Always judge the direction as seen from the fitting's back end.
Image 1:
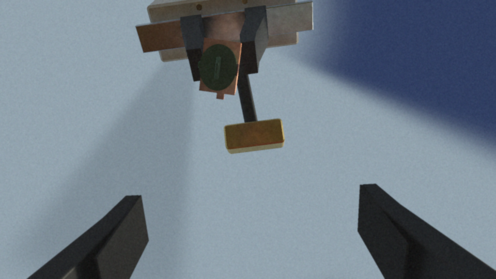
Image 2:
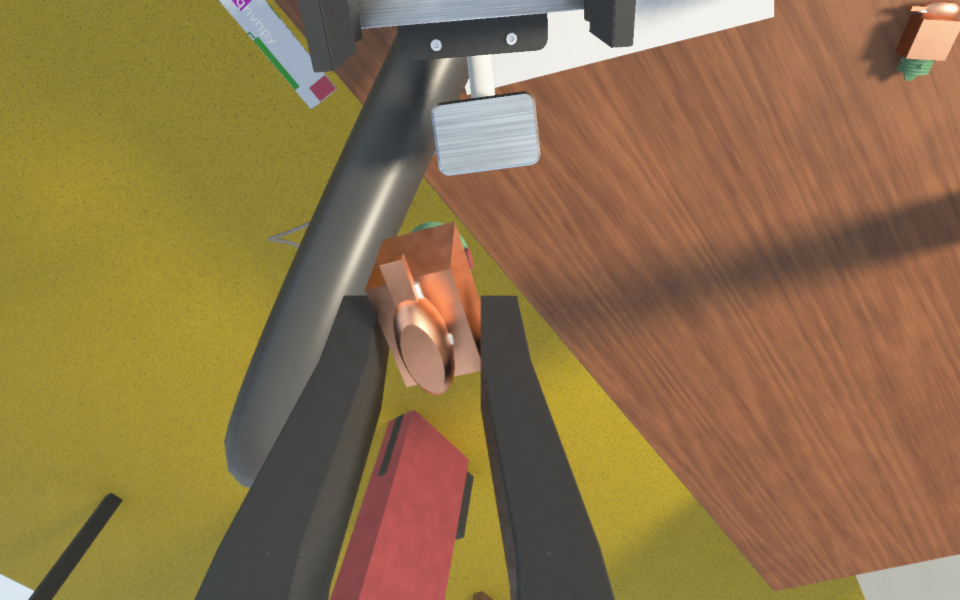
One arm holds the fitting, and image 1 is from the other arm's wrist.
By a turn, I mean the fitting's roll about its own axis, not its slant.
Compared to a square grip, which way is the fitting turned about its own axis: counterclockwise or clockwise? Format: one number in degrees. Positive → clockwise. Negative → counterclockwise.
-15

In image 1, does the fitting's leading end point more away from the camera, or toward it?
toward

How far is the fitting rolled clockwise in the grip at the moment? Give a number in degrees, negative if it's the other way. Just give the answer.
-15
